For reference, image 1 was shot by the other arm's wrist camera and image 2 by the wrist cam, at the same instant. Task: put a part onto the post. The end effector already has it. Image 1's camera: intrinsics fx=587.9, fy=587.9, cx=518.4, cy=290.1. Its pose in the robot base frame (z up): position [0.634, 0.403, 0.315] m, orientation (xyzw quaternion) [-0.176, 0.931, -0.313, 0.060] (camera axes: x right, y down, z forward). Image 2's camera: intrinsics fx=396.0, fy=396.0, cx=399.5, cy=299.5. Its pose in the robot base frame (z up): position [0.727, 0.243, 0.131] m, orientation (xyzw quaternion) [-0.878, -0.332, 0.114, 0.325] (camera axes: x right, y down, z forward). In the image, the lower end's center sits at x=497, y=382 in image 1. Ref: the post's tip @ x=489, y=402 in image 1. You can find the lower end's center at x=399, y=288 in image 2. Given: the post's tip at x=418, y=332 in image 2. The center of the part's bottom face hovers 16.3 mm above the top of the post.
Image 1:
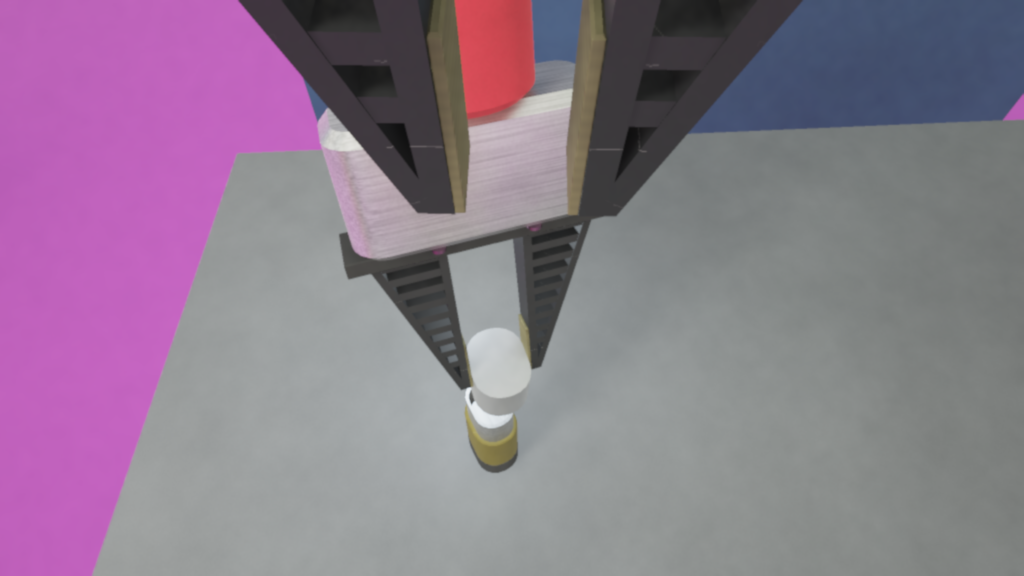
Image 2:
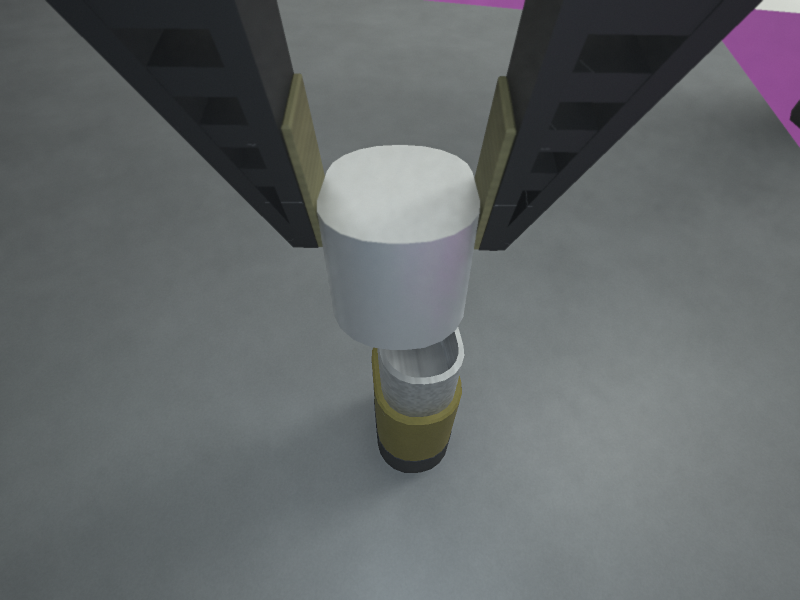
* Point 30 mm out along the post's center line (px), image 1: x=486, y=371
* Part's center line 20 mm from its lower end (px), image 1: x=498, y=364
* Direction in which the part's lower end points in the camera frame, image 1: [-0.05, 0.52, 0.85]
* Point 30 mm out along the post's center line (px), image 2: x=427, y=234
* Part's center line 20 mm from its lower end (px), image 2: x=399, y=199
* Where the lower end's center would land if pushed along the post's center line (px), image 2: x=398, y=334
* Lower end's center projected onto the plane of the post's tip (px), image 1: x=498, y=398
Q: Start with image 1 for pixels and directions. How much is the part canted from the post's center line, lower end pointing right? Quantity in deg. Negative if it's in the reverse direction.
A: -2
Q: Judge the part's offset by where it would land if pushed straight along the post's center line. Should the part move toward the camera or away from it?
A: toward
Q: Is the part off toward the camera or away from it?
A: away
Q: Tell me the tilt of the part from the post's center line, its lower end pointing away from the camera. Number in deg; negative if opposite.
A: 6
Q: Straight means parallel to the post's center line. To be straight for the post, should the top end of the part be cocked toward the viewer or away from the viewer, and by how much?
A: Away from the viewer, 6°
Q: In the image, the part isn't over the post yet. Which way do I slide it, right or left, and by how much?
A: Left, 5 mm
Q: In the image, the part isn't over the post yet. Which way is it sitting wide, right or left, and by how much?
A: Right, 5 mm
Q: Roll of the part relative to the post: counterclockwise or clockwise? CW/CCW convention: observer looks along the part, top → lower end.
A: Clockwise
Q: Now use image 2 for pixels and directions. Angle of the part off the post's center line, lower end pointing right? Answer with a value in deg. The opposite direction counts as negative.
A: 1
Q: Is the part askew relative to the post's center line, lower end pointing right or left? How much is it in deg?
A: Right, 1°
